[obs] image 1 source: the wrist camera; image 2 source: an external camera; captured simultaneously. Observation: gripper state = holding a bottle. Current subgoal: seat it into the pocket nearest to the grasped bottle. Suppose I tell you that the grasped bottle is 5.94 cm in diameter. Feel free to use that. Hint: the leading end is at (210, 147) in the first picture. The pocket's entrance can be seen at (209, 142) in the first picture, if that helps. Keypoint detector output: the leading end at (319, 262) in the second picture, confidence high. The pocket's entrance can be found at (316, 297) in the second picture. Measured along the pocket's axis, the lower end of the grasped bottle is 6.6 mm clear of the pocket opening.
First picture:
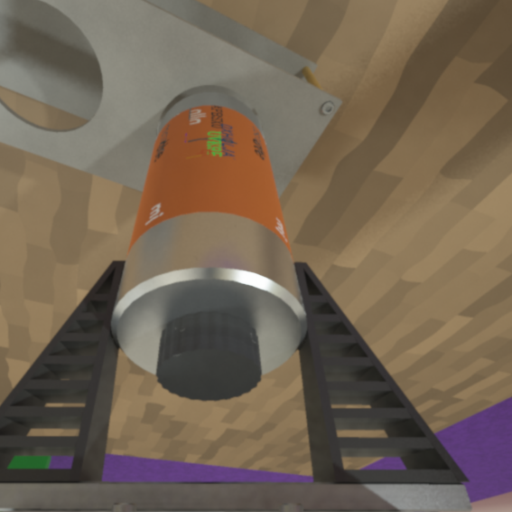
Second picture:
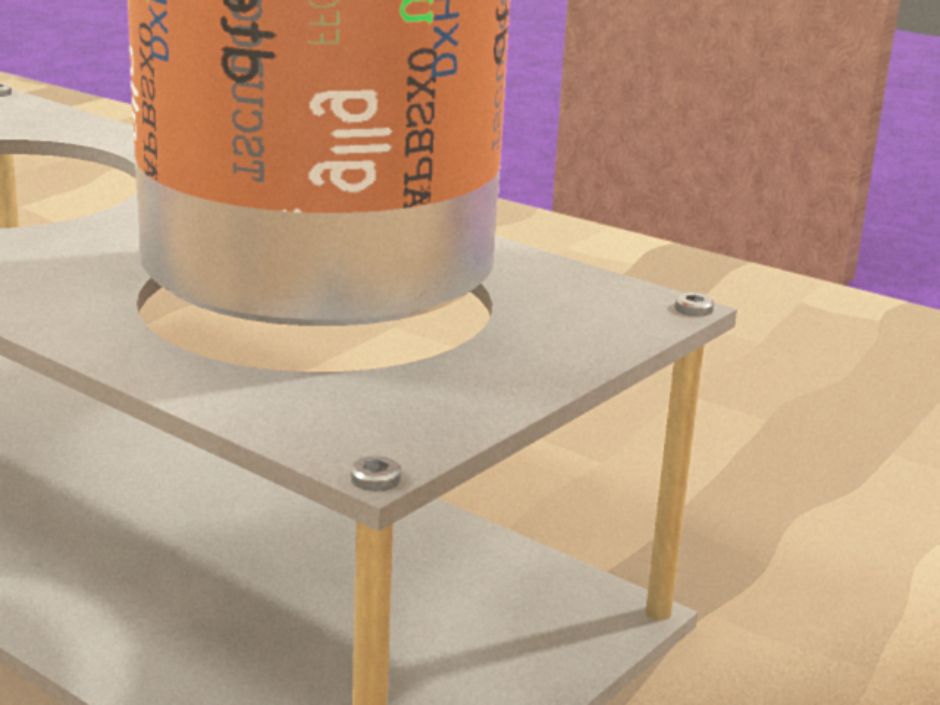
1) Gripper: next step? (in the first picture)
It's lined up and straight, so slide it straight in.
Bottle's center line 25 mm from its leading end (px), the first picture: (210, 170)
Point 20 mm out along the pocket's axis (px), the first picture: (209, 159)
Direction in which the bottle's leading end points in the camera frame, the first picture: [0.00, -0.71, 0.70]
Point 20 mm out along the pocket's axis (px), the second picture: (317, 186)
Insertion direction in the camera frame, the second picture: [-0.05, 0.91, 0.41]
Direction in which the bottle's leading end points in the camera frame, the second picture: [-0.05, 0.91, 0.41]
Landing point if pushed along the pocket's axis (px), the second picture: (318, 298)
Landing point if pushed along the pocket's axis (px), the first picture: (210, 142)
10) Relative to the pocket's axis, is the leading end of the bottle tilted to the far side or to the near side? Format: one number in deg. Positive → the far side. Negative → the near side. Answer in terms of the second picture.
0
